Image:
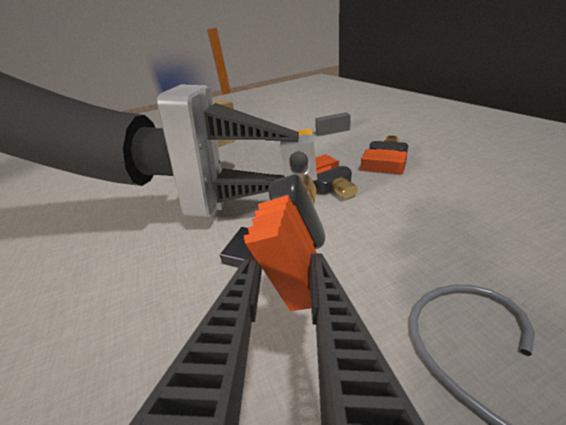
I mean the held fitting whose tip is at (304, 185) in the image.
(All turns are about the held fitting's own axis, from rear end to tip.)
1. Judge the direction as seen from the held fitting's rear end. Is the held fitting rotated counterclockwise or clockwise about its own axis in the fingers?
counterclockwise
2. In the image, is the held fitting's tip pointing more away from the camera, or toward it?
away
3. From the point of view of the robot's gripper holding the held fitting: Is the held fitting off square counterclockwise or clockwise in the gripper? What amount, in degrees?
counterclockwise, 26 deg
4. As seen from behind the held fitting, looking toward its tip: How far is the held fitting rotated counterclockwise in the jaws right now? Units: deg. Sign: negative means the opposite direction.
26
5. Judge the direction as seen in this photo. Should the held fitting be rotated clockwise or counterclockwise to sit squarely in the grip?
clockwise
